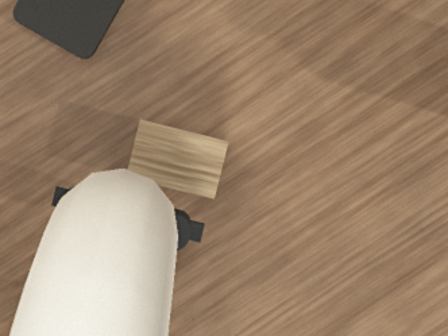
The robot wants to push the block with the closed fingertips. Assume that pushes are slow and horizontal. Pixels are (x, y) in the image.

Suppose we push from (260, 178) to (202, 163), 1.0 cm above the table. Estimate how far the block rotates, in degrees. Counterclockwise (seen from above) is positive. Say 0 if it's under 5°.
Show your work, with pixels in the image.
In the image, it goes mostly left.
The center of mass is at (177, 158).
The push's line passes through the center of mass.
Pushing left, through the center of mass, slides it with almost no turn.
Answer: 0
